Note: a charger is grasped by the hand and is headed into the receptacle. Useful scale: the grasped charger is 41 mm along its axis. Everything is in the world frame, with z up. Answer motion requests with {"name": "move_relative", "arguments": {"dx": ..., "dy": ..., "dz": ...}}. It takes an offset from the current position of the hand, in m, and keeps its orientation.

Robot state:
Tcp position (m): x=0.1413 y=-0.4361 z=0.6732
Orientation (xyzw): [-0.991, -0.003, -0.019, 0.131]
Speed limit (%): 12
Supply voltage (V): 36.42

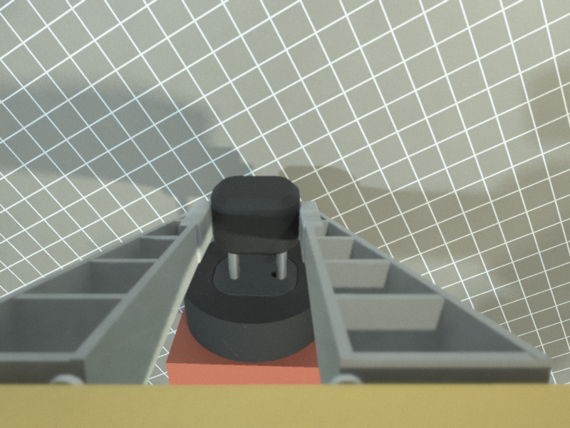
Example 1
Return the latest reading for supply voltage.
36.42 V

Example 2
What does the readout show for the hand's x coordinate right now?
0.1413

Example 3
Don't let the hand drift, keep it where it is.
{"name": "move_relative", "arguments": {"dx": 0.0000, "dy": 0.0000, "dz": 0.0000}}
